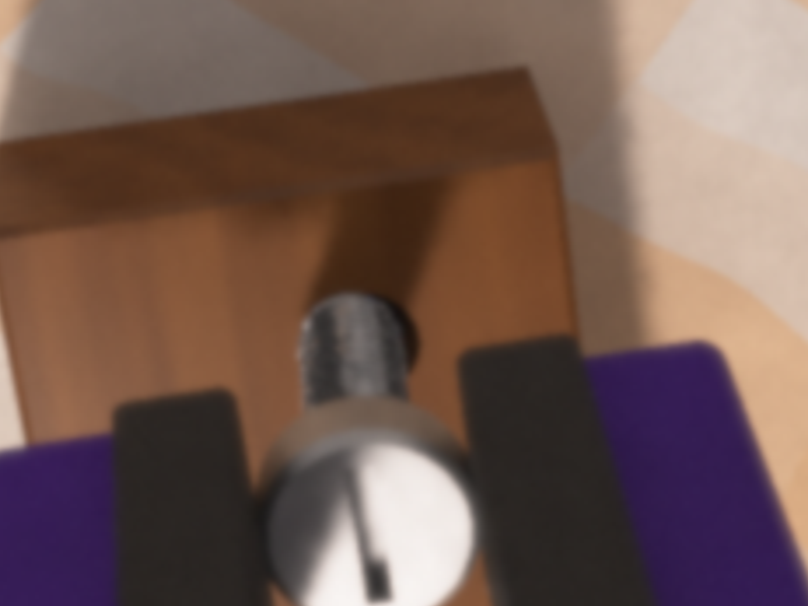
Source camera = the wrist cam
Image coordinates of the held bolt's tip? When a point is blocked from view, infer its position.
[349, 340]
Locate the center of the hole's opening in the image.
[365, 345]
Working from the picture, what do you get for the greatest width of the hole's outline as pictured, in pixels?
111
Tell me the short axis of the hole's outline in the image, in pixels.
103
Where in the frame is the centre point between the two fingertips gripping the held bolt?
[363, 485]
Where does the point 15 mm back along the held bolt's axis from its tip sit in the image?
[361, 452]
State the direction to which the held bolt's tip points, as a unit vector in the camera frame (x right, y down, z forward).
[-0.10, -0.46, 0.88]
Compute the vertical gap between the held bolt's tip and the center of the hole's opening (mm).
1.2
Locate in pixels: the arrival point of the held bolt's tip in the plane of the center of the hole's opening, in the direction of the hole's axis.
[348, 332]
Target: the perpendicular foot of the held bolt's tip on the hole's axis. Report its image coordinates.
[367, 353]
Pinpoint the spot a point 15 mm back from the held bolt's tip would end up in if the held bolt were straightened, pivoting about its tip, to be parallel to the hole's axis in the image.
[367, 443]
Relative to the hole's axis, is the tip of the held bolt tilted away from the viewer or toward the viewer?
Toward
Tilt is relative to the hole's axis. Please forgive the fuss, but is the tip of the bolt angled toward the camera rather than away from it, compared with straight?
Yes
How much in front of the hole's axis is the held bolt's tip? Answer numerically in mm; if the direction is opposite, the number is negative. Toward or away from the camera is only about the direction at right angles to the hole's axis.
1.0
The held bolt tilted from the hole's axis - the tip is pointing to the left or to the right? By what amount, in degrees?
1° right
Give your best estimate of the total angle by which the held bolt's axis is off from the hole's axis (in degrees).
2
